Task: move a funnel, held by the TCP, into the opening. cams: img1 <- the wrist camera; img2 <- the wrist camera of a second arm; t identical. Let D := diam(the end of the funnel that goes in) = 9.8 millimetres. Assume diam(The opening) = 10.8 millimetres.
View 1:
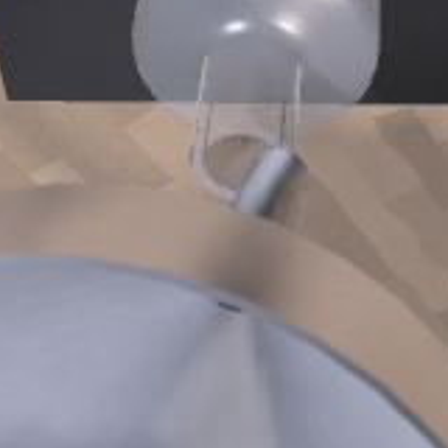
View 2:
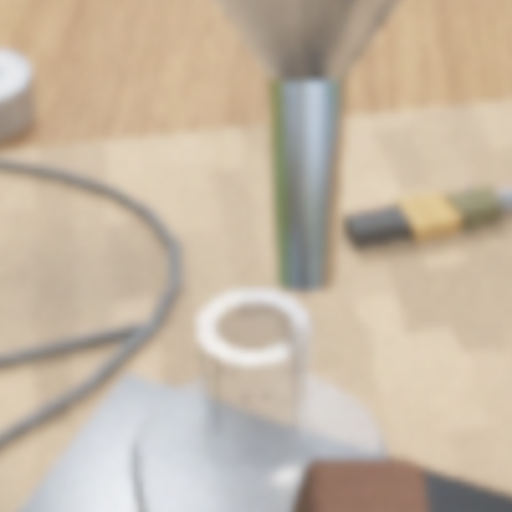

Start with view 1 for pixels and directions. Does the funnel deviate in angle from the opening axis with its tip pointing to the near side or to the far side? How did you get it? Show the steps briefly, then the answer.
If it were straight, the funnel would be seen about 44° from end-on
It's seen about 28° from end-on
Its back end leans 44 - 28 = 16° to the near side, so its tip points to the far side
So: Far side

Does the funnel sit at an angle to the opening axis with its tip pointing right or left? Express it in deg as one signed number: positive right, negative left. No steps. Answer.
9

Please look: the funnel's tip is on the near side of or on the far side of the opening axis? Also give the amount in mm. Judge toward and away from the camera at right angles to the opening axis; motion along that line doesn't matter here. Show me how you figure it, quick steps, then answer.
View 1: tip at (279, 176), opening at (241, 163)
View 2: tip at (304, 282), opening at (253, 325)
Let g be the gap along the axis, d the offset away from view 1's camera, and s the offset to the right in view 1
s ≈ 5.2 mm
In view 1 it looks 1.1 mm out along the axis: 0.69 g + 0.72 d - 0.02 s = 1.1
In view 2 it looks 5.3 mm out along the axis: 0.76 g - 0.55 d - 0.34 s = 5.3
Solving: g = 6.2 mm, d = -4.3 mm
So: Near side, 4.3 mm

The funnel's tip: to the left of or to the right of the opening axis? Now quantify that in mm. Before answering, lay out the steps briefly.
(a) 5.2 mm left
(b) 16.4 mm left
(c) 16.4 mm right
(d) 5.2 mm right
Tip at (279, 176), opening at (241, 163)
Gap along the axis ≈ 6.1 mm
Pushed straight in, it lands at (282, 144)
Its miss has a component of 38.7 px right
Scale that way ≈ 7.42 px/mm
Offset = 38.7 / 7.42 = 5.2 mm
So: d
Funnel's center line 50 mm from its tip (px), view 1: (184, 413)
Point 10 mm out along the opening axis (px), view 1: (235, 216)
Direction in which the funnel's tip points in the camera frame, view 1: [0.24, -0.52, 0.82]
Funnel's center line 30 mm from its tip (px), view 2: (308, 41)
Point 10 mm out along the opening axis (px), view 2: (251, 264)
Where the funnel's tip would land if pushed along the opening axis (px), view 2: (304, 319)

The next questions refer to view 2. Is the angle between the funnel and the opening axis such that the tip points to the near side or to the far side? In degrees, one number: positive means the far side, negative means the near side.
-19

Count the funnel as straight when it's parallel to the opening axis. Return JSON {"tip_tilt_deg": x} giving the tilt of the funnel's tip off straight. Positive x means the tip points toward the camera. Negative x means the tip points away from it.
{"tip_tilt_deg": 19}
